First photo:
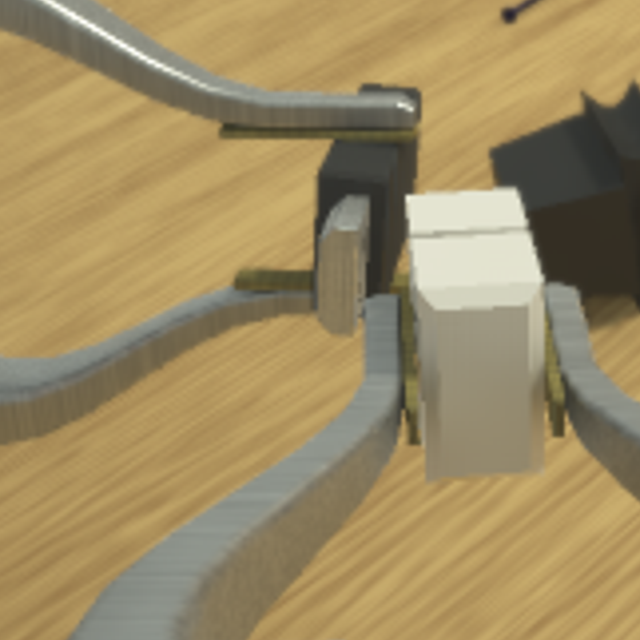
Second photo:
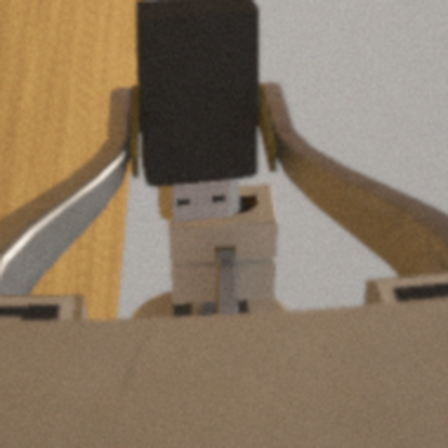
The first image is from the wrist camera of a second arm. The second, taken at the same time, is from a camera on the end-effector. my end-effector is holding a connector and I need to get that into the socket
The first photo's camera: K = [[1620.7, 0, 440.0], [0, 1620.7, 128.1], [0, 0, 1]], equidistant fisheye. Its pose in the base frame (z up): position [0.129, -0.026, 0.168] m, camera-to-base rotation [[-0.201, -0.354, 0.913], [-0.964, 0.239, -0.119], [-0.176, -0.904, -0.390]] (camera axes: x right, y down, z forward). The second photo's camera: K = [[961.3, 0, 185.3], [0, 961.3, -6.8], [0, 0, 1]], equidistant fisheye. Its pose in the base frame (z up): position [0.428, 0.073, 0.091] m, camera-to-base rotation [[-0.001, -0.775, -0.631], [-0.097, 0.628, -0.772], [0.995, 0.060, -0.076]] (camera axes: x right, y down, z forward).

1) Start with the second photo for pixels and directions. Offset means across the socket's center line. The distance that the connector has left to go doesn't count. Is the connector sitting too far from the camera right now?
No
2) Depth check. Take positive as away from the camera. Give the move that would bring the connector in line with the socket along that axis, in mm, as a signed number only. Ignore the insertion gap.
+14
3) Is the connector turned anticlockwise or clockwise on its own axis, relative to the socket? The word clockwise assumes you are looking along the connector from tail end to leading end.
anticlockwise
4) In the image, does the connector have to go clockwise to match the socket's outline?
Yes.
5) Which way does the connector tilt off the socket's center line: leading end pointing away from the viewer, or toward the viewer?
toward
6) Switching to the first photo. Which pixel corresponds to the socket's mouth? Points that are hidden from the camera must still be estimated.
[464, 281]
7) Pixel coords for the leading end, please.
[335, 282]
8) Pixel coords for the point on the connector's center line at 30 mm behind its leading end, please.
[376, 178]
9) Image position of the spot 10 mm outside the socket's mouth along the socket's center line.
[456, 242]
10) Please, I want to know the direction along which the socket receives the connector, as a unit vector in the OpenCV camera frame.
[0.07, 0.35, -0.94]
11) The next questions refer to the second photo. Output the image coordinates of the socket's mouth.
[221, 205]
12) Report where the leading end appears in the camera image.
[199, 213]
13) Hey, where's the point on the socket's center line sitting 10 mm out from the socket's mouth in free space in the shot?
[221, 167]
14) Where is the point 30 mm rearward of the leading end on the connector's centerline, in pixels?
[197, 60]
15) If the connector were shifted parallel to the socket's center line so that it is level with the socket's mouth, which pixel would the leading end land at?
[200, 258]
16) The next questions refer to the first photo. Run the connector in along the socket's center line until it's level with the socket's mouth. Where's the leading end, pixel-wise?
[336, 330]
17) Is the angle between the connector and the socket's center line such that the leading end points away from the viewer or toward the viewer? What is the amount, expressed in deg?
away, 0.4°
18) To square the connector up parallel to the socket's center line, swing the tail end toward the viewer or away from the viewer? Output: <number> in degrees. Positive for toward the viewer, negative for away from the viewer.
-0.4
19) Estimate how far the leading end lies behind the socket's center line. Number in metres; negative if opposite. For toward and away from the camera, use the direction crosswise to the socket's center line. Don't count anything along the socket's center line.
0.004
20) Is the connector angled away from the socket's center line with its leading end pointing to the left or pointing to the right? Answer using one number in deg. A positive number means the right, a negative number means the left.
-10.7
